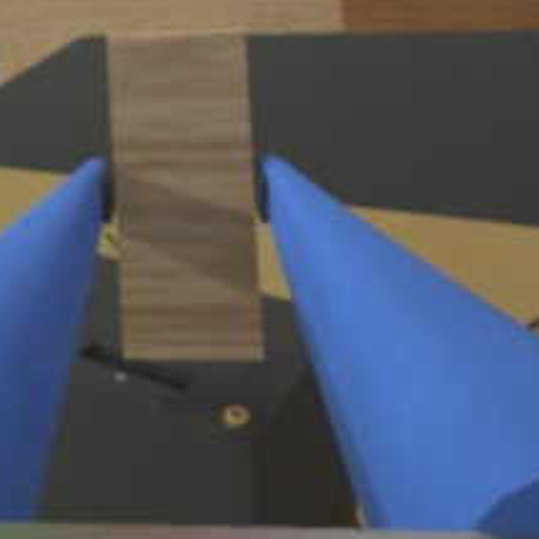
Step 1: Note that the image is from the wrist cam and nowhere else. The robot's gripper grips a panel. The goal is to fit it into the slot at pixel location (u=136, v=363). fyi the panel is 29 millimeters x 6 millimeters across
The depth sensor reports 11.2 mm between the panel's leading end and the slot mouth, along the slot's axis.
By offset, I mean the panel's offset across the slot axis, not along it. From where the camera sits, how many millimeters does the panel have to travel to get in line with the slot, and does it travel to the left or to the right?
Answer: 12.7 mm, to the left

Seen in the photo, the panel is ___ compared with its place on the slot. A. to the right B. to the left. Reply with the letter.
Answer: A

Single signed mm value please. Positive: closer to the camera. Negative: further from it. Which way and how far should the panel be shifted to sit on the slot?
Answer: -16.5

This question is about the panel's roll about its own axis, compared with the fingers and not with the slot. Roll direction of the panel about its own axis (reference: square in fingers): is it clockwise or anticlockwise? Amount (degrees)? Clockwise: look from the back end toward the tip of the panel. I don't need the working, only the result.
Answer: 3° clockwise

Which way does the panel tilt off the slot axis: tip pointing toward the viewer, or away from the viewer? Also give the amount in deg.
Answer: 1° toward

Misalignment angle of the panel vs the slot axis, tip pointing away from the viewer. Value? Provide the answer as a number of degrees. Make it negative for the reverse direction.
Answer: -1

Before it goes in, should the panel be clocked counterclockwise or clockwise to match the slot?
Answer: clockwise
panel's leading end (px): (193, 352)
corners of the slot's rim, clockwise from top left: (77, 353), (94, 340), (199, 374), (185, 390)
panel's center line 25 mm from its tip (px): (186, 233)
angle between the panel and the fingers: 92°
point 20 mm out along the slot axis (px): (132, 278)
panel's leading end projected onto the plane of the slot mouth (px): (195, 406)
